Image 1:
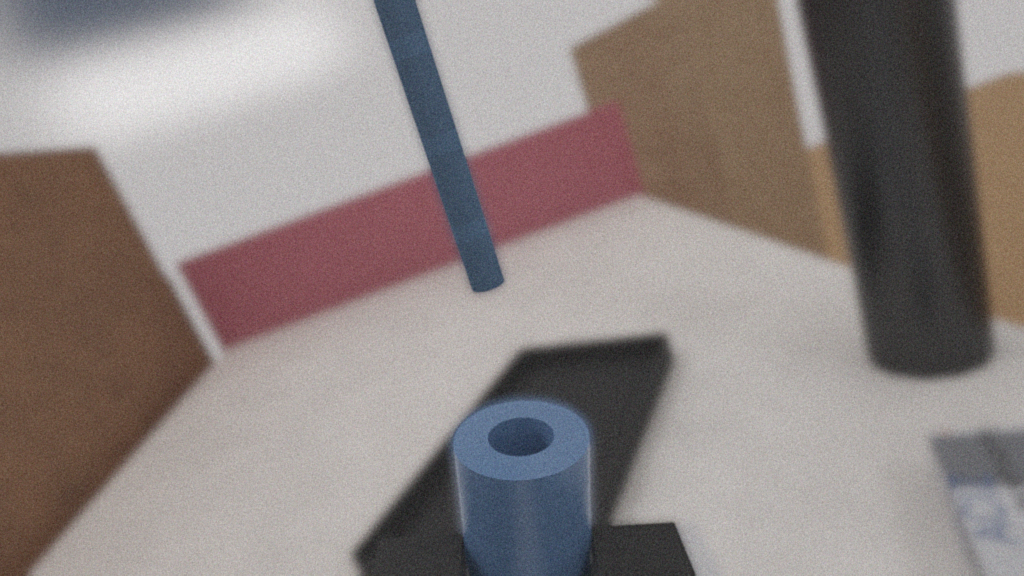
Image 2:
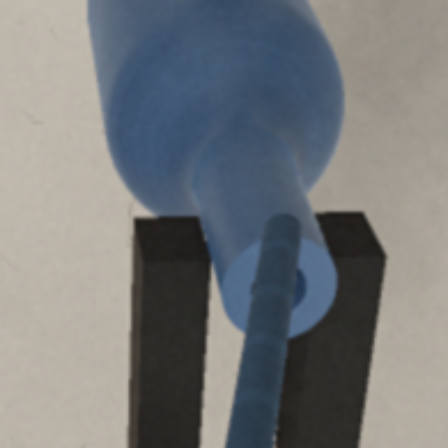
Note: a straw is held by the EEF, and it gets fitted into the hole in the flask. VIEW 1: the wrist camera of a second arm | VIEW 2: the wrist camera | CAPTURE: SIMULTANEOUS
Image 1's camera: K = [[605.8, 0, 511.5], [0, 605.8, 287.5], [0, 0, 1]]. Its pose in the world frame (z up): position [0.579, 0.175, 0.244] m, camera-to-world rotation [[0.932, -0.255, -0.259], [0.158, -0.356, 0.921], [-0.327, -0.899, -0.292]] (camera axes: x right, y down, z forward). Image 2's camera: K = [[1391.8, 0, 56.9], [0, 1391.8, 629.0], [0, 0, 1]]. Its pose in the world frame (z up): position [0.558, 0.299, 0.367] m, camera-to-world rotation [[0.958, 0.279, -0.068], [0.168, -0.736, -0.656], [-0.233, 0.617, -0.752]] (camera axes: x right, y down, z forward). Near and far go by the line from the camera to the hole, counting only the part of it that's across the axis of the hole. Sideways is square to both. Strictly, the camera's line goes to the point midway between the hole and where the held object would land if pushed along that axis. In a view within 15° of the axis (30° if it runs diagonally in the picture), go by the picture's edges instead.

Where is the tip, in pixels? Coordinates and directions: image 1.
[488, 285]

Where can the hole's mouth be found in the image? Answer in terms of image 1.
[520, 435]

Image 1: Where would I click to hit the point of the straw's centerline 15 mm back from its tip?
[445, 156]

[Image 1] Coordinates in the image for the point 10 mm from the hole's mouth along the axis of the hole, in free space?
[515, 345]

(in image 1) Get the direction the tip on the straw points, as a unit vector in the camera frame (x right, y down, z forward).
[0.28, 0.90, 0.34]

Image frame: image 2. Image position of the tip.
[283, 231]

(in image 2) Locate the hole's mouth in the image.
[279, 289]

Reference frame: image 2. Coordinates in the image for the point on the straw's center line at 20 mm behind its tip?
[268, 325]

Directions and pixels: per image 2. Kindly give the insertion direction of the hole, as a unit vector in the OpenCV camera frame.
[-0.04, -0.67, 0.74]

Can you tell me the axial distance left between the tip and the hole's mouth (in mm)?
11

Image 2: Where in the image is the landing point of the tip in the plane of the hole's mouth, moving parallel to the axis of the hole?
[267, 185]

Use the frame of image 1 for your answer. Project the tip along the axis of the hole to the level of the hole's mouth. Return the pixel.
[495, 374]

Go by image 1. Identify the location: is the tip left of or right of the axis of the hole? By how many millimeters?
2 mm left

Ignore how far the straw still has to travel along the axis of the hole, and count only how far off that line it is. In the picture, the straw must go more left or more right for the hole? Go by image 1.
More right

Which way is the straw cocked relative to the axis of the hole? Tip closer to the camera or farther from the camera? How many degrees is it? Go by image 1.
1 degree closer

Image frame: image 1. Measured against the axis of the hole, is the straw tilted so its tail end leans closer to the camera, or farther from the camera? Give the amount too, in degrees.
1 degree farther

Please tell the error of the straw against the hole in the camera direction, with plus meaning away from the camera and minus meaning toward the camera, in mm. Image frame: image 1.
+13 mm

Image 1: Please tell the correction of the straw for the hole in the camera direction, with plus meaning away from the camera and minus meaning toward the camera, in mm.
-13 mm

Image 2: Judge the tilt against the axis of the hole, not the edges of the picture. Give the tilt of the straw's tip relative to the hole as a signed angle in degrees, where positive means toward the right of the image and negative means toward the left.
+12°

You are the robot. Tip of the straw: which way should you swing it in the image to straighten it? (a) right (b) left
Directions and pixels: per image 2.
b
